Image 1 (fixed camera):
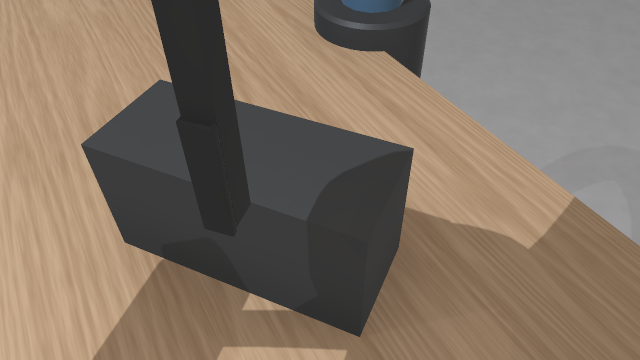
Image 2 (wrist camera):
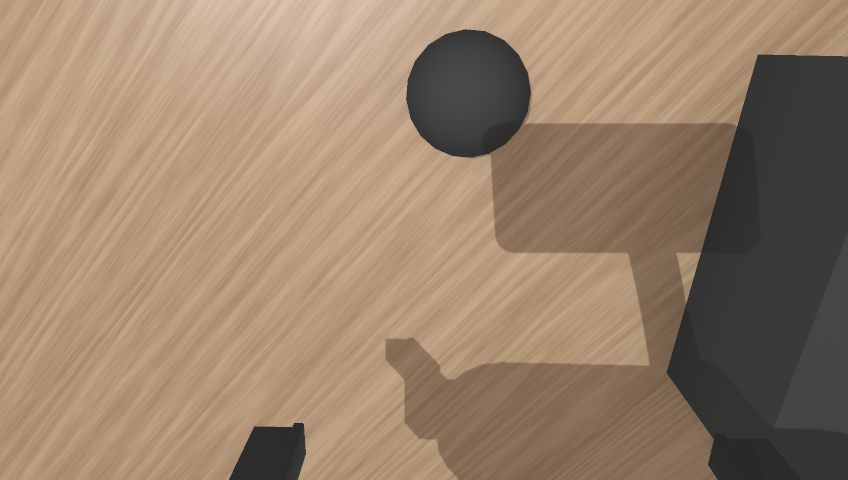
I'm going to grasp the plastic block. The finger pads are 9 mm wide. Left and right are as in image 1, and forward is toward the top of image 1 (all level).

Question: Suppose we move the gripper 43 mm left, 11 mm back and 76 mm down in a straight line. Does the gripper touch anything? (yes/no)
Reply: no
